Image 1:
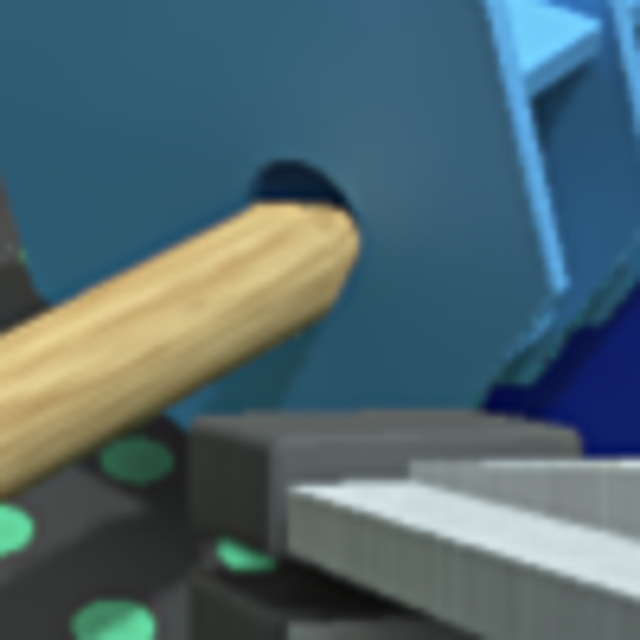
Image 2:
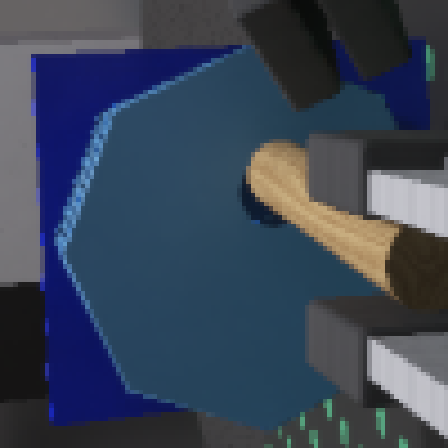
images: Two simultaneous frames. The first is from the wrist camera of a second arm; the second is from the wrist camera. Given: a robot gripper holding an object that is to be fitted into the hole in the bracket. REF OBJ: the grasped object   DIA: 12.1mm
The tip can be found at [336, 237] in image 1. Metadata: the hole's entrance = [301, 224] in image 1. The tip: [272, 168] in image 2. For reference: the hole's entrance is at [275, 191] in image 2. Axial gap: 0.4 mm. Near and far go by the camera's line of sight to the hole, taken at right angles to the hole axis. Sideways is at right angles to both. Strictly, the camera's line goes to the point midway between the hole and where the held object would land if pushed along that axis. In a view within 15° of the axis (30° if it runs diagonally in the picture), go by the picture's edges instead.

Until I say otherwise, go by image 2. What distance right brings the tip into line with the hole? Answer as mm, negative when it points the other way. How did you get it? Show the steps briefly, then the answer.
Tip at [272, 168], hole at [275, 191]
Gap along the axis ≈ 0.4 mm
Pushed straight in, it lands at [272, 168]
Its miss has a component of 4.0 px left
Scale that way ≈ 5.3 px/mm
Offset = 4.0 / 5.3 = 0.8 mm
So: +0.8
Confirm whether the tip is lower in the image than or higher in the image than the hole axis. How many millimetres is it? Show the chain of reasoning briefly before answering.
Tip at [272, 168], hole at [275, 191]
Gap along the axis ≈ 0.4 mm
Pushed straight in, it lands at [272, 168]
Its miss has a component of 23.1 px up in the image
Scale that way ≈ 5.39 px/mm
Offset = 23.1 / 5.39 = 4.3 mm
So: 4.3 mm higher
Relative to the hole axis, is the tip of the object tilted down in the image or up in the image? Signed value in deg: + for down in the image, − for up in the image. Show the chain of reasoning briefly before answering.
Tip at [272, 168]
50 mm back along its center line: [345, 211]
If it were straight, that would be at [335, 175]
The difference has a component of 35.9 px down in the image
At about 6.72 px/mm, that's 35.9 / 6.72 = 5.3 mm
Its rear end leans asin(5.3 / 50) = 6° that way, so its tip points up in the image
So: -6
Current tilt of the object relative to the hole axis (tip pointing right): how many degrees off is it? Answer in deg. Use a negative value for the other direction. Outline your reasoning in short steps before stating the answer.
Tip at [272, 168]
50 mm back along its center line: [345, 211]
If it were straight, that would be at [335, 175]
The difference has a component of 10.2 px right
At about 6.51 px/mm, that's 10.2 / 6.51 = 1.6 mm
Its rear end leans asin(1.6 / 50) = 2° that way, so its tip points left
So: -2
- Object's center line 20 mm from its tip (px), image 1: [190, 316]
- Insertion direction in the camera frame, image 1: [0.56, -0.38, 0.73]
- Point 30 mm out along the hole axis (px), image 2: [310, 198]
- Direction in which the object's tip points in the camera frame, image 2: [-0.30, -0.06, 0.95]
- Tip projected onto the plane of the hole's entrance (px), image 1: [339, 235]
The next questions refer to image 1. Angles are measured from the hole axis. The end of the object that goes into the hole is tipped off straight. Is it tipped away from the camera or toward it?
toward
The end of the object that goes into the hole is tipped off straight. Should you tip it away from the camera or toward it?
away
